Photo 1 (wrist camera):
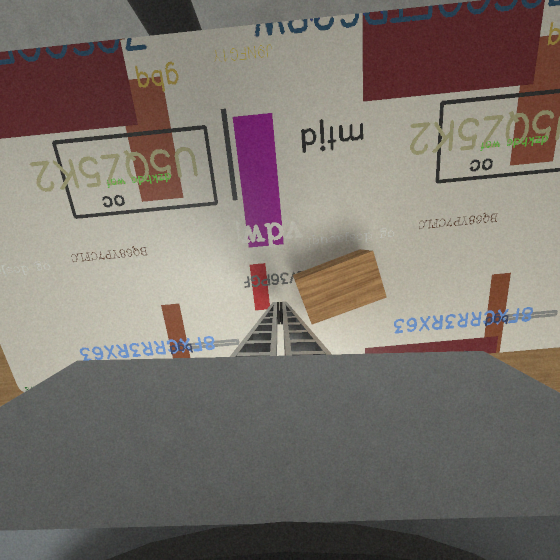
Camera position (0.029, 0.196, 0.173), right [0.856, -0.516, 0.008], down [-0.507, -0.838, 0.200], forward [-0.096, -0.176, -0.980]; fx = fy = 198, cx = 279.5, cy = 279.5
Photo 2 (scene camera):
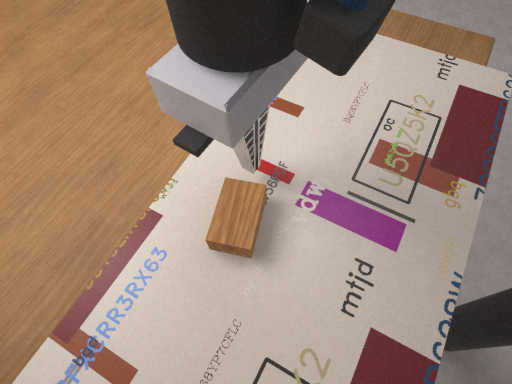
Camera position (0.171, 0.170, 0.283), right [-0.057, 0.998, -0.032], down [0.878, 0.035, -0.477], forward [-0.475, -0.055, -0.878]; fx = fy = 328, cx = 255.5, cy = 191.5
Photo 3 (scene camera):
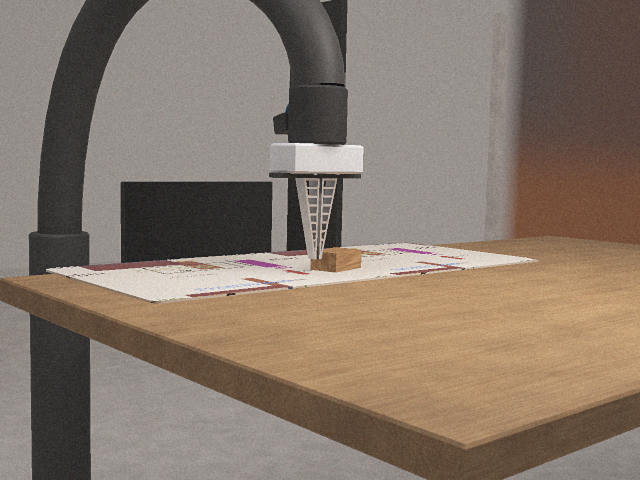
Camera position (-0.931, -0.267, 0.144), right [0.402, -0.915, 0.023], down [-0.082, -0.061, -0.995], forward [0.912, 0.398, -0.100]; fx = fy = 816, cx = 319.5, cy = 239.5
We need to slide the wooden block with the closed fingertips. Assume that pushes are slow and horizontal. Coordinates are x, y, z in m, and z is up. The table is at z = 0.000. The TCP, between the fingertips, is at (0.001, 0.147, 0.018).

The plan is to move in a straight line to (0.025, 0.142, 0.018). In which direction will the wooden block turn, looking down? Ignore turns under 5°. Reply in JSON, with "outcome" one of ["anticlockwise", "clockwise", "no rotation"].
{"outcome": "no rotation"}

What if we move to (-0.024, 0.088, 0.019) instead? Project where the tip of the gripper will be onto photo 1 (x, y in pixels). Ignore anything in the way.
(289, 377)
